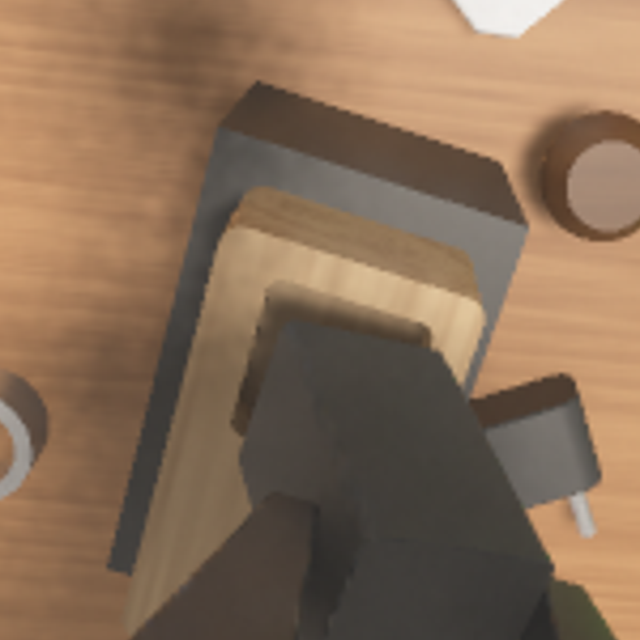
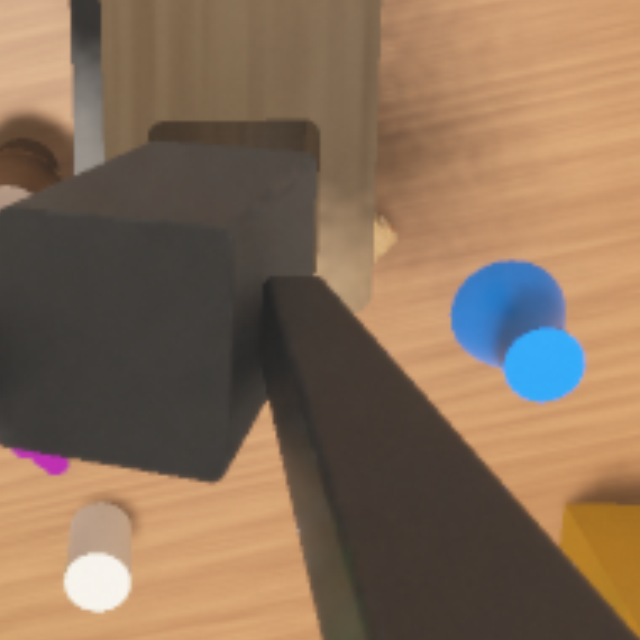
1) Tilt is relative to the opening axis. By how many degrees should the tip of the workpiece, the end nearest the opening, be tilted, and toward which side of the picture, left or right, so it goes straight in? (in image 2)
15° to the left
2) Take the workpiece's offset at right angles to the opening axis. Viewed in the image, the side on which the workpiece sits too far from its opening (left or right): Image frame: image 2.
Left
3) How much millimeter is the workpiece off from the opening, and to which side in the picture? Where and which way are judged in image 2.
2.0 mm to the left
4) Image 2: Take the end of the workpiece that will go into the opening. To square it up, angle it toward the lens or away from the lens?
Toward the lens
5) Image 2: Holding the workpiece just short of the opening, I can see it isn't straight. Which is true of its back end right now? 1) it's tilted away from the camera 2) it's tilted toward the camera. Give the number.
2
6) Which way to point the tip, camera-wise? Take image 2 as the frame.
Toward the camera.
